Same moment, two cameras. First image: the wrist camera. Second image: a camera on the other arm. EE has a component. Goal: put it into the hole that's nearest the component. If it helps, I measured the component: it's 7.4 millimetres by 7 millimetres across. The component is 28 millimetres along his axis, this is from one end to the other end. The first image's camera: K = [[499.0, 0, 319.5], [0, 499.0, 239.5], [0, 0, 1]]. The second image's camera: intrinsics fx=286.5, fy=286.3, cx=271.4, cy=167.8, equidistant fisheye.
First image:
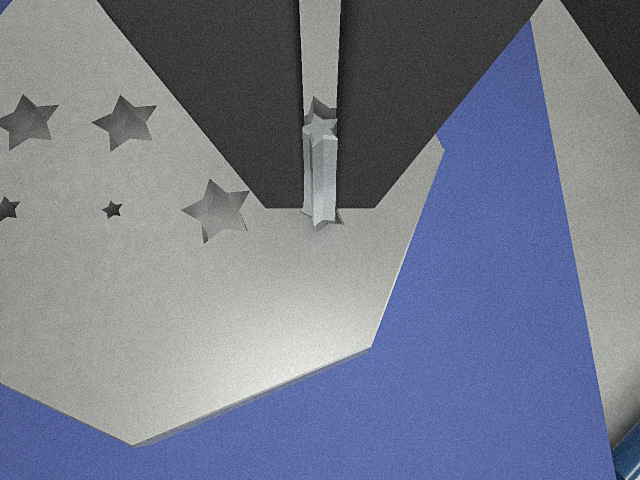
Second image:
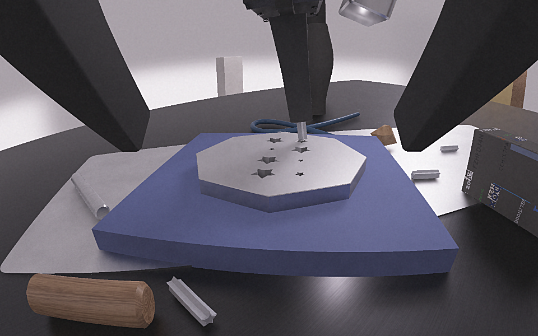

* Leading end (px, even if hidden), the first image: [319, 212]
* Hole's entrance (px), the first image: [324, 210]
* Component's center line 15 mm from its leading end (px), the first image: [319, 172]
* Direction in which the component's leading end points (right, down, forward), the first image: [0.00, 0.45, 0.89]
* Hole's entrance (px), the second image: [301, 140]
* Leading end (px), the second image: [302, 139]
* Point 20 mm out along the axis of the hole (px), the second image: [301, 117]
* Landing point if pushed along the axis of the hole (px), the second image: [302, 141]
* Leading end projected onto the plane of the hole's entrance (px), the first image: [319, 215]
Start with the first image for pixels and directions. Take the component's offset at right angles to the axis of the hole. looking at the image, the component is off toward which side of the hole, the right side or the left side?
the left side
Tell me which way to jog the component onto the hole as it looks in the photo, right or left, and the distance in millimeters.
Right, 0.9 millimeters
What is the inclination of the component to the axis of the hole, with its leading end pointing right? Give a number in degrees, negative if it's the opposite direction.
1
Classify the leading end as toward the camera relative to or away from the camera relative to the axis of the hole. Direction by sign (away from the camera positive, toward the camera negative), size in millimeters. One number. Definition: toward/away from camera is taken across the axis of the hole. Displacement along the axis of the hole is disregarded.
-1.2
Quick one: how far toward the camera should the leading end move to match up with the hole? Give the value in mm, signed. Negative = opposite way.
-1.2
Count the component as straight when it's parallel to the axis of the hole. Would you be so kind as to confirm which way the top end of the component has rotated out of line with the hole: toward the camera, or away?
Away
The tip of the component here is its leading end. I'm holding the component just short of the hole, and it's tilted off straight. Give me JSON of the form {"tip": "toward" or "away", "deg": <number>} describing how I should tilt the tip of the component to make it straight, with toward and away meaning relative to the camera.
{"tip": "away", "deg": 7}
